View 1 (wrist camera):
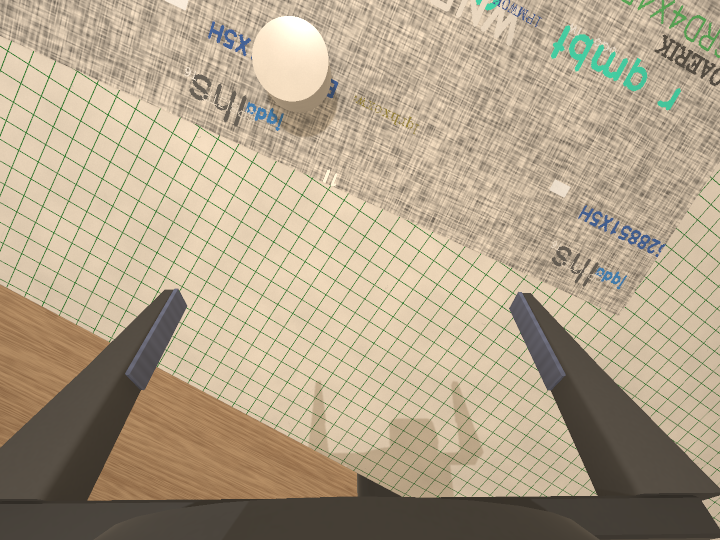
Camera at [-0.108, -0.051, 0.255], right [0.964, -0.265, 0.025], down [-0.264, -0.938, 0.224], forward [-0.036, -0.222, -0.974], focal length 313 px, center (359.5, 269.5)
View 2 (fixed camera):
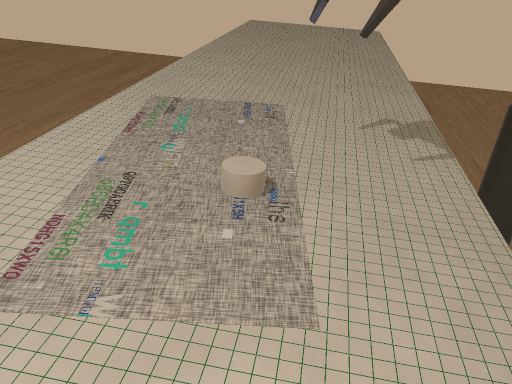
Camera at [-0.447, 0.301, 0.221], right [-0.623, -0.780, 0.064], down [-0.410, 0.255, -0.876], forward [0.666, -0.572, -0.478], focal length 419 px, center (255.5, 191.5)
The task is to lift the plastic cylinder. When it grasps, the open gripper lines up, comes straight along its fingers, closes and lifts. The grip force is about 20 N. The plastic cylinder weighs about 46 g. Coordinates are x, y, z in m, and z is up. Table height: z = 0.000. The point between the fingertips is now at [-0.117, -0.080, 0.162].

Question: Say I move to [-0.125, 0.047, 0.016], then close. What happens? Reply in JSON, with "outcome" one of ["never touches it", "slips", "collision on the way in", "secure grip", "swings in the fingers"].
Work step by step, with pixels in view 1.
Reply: Open fingertips: [213, 59] and [364, 64]
Their height above the table: 0.016 m
Way in: clear.
The fingers overlap it by 0.016 m from their tips.
Width at the pads: 0.048 m
Once gripped, the pads press on it head-on.
Weight: about 46 g
Center of mass: [294, 68]
The pads can hold that.
Answer: {"outcome": "secure grip"}

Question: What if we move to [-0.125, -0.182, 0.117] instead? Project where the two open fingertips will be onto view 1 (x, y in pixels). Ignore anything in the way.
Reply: [290, 455] and [484, 454]

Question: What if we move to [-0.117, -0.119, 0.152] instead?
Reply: [240, 385] and [514, 385]

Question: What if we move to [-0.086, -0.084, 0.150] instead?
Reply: [291, 274] and [583, 278]
